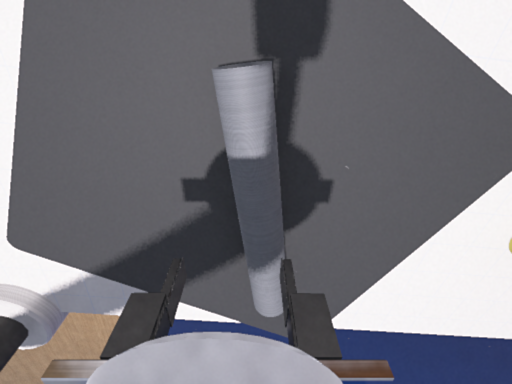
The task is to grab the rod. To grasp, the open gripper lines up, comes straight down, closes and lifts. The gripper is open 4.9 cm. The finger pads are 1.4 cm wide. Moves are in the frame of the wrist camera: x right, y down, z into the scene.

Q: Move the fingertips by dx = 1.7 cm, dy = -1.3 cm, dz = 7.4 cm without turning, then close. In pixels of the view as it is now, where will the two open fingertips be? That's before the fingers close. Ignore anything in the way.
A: (232, 223) and (292, 223)

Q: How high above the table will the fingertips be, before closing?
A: 1.2 cm

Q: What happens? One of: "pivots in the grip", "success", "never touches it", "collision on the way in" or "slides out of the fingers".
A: success

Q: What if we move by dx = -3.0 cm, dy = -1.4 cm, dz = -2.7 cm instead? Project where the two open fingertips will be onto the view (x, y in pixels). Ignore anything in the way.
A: (91, 252) and (212, 252)

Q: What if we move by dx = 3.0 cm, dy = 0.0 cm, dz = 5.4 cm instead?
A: (247, 244) and (313, 244)
